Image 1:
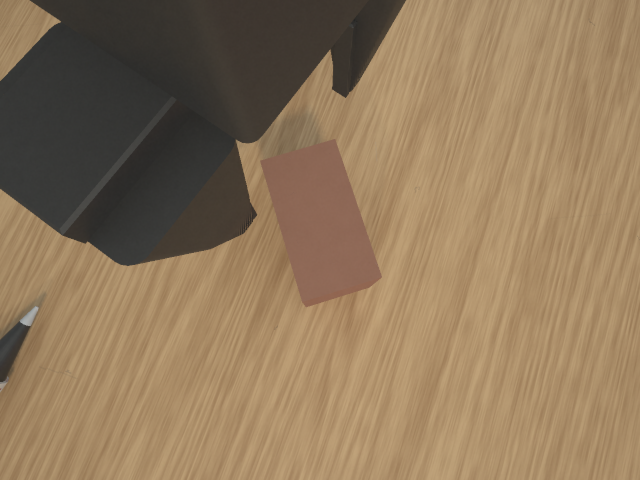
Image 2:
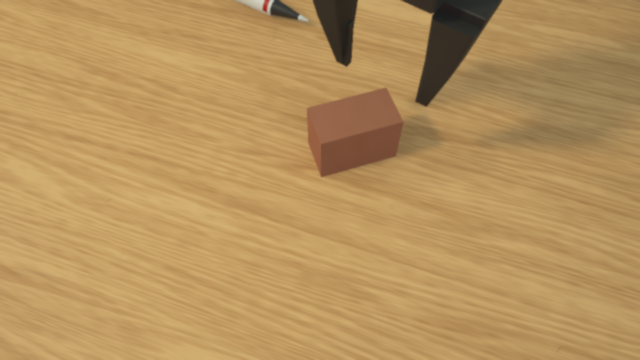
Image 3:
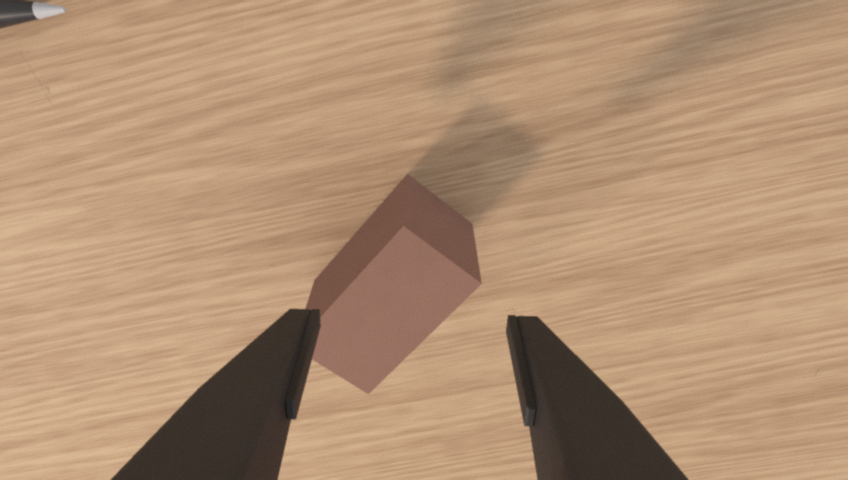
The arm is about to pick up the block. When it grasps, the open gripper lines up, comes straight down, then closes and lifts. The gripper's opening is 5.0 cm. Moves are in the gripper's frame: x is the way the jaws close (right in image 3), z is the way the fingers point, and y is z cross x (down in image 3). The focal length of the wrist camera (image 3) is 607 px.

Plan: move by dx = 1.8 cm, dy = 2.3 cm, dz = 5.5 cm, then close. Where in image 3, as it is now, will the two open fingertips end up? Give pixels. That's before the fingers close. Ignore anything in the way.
(396, 284) and (532, 288)

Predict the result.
A finger hits the block on the way in.
